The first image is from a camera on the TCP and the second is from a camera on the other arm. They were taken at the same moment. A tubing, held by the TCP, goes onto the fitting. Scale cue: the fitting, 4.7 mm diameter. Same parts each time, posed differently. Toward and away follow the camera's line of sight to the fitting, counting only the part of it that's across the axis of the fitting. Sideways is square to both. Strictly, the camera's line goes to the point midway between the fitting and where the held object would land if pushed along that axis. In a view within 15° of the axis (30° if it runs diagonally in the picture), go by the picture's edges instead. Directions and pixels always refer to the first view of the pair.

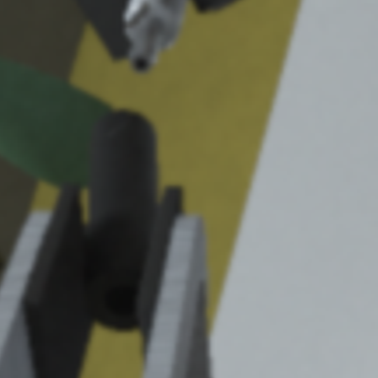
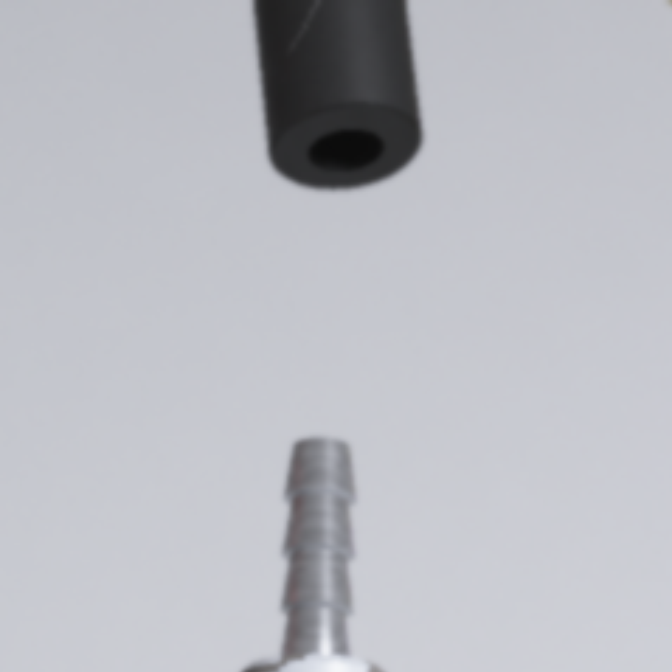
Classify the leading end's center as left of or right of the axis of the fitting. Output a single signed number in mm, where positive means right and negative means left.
0.7

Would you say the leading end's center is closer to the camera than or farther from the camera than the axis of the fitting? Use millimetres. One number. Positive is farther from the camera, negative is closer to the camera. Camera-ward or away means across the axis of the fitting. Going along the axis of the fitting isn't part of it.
2.0

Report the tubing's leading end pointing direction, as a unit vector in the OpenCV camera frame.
[-0.13, -0.60, 0.79]

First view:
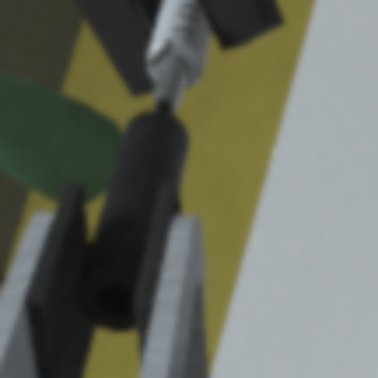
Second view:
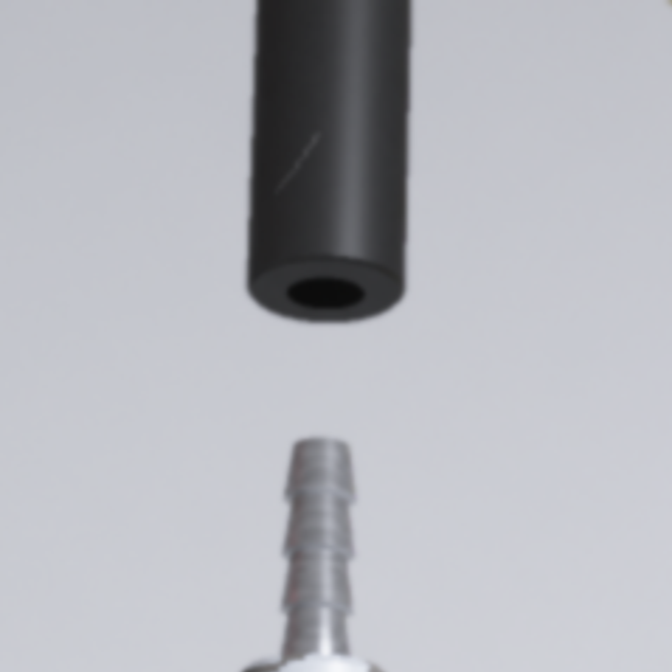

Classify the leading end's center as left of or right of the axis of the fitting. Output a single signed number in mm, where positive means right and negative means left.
0.0

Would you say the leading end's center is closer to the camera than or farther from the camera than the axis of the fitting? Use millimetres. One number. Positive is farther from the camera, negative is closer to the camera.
0.0

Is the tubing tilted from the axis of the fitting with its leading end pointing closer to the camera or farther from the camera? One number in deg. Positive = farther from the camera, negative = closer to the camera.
0

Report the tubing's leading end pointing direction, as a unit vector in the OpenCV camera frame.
[0.02, -0.60, 0.80]

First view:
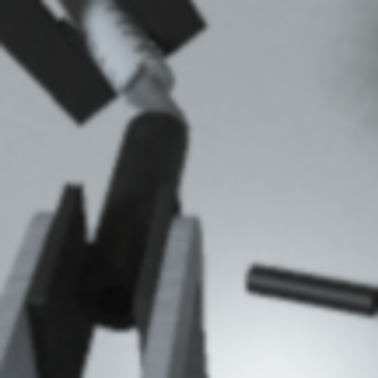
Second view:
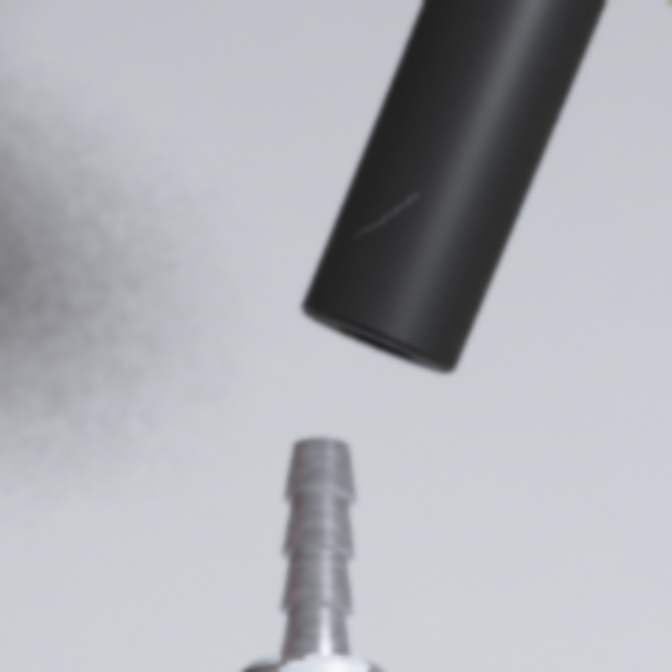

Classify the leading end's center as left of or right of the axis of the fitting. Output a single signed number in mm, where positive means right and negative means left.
-3.6

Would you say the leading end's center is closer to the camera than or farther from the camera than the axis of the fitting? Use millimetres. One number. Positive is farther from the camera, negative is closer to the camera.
-5.0

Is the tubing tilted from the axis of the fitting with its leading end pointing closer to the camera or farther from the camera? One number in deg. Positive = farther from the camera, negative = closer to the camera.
16

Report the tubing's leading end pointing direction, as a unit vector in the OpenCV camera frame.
[0.02, -0.60, 0.80]

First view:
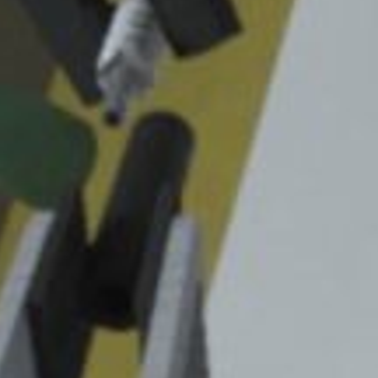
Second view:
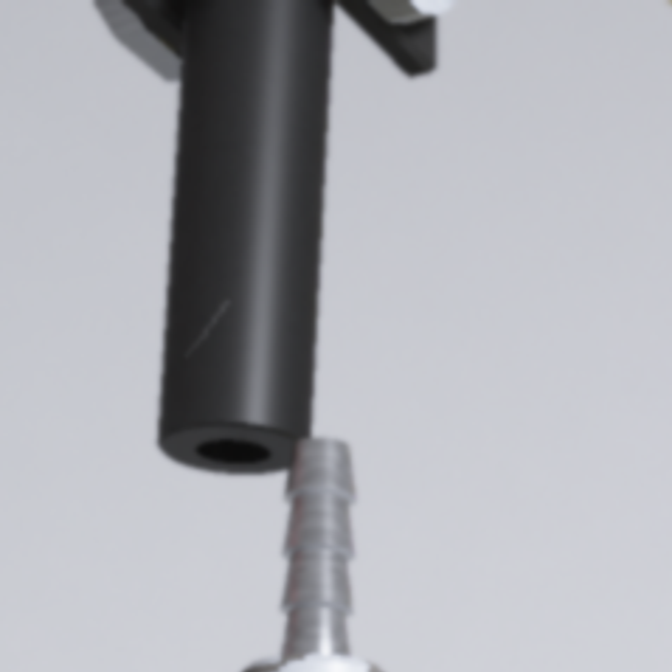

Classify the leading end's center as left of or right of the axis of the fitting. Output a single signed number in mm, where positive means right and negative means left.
8.3

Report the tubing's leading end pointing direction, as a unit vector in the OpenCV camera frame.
[0.05, -0.60, 0.80]

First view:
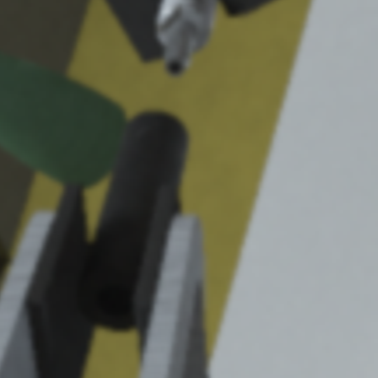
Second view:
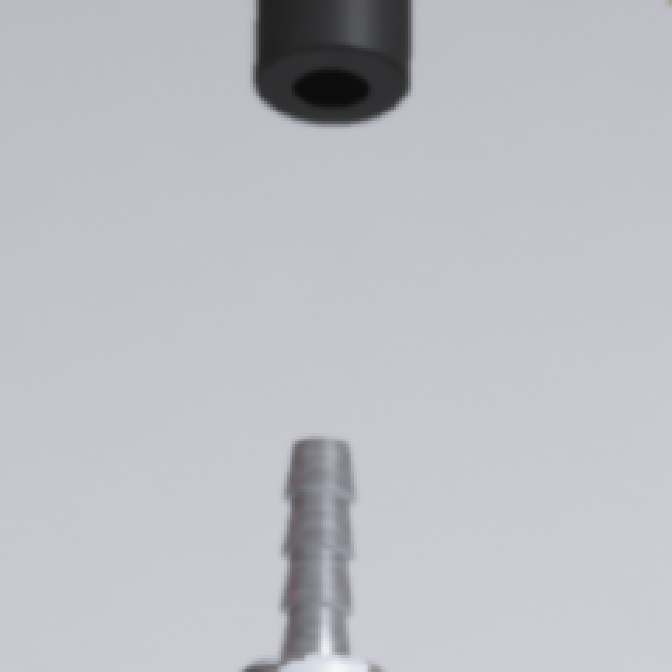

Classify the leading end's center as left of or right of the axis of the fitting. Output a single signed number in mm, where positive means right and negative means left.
0.0

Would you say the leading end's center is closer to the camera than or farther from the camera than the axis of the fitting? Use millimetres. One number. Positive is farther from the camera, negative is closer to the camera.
0.0

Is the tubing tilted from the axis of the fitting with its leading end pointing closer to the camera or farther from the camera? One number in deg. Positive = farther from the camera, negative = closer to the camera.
0

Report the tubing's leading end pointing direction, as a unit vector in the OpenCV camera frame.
[0.02, -0.60, 0.80]

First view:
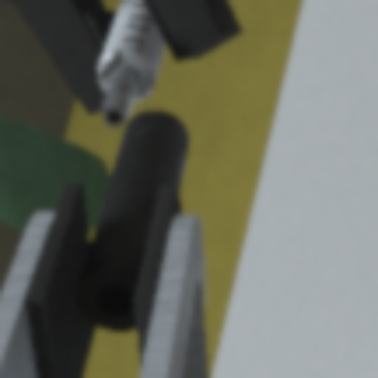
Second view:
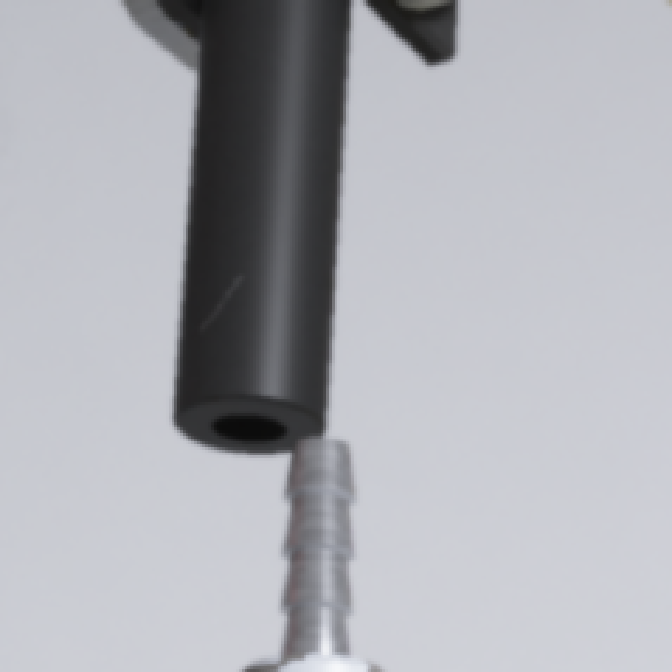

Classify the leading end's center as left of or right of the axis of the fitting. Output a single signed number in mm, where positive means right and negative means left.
7.2

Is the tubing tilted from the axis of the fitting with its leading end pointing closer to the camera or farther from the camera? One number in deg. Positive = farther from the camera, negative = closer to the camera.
-2

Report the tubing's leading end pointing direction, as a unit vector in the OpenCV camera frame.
[0.02, -0.60, 0.80]
